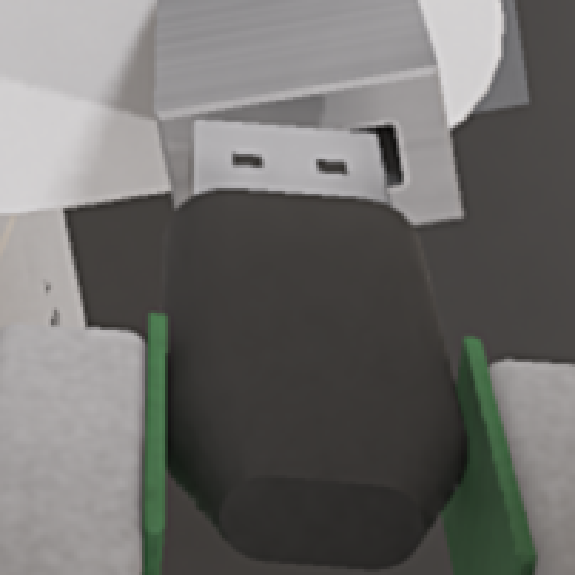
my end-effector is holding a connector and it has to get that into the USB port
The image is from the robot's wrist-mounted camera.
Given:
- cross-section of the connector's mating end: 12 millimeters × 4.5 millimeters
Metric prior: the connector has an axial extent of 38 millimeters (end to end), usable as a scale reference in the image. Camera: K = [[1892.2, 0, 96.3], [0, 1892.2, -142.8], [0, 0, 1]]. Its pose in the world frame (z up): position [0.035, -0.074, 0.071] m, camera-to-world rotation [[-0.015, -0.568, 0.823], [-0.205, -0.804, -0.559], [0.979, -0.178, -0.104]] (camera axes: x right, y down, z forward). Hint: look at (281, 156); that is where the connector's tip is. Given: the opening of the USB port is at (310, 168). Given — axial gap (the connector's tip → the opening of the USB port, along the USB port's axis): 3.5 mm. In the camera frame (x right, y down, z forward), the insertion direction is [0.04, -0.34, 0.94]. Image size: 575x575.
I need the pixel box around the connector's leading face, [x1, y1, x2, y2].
[187, 117, 377, 194]
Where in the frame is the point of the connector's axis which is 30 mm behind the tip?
(310, 418)
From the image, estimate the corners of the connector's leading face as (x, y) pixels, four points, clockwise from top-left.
(193, 117), (377, 132), (369, 194), (187, 179)
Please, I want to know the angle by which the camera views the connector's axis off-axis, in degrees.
26.0°
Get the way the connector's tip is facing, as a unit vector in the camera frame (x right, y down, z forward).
[0.05, -0.29, 0.96]
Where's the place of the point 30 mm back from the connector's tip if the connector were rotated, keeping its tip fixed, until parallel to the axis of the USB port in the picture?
(313, 444)
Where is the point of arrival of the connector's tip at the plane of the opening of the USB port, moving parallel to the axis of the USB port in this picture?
(279, 130)
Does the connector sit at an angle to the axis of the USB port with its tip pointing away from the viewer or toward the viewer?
away
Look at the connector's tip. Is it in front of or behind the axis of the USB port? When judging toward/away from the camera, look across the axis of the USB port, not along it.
in front
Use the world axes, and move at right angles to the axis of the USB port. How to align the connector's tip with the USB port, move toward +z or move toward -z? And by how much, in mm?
+z, 1.6 mm
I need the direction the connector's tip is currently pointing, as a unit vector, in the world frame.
[0.95, -0.31, 0.00]
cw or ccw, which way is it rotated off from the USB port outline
cw
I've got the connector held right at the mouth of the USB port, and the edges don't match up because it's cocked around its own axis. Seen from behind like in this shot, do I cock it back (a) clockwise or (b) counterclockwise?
b
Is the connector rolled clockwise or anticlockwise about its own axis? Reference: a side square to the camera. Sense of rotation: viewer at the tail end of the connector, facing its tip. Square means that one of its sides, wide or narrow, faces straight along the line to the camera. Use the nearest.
clockwise
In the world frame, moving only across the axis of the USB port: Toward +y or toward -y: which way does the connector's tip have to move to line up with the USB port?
-y
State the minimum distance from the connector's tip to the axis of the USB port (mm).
3.6 mm
